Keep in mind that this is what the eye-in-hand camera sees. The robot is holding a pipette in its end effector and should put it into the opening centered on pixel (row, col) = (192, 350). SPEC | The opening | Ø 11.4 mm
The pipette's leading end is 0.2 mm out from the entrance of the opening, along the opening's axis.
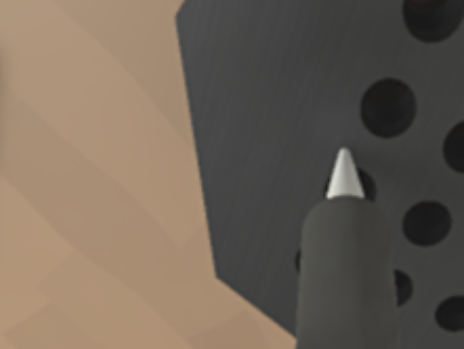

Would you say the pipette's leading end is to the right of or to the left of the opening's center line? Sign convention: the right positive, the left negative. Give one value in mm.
-1.2

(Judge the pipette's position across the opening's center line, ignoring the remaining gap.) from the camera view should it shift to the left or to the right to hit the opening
to the right

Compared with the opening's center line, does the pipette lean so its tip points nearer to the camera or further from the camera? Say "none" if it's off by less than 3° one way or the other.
none

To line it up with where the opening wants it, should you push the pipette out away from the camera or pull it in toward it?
Push out

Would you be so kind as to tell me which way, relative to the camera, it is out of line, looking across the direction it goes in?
Toward the camera
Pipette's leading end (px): x=344, y=153
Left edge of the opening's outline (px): x=324, y=193
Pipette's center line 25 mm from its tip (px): x=345, y=215
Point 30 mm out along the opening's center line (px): x=351, y=271
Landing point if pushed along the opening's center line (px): x=344, y=153
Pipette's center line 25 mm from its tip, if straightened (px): x=344, y=215
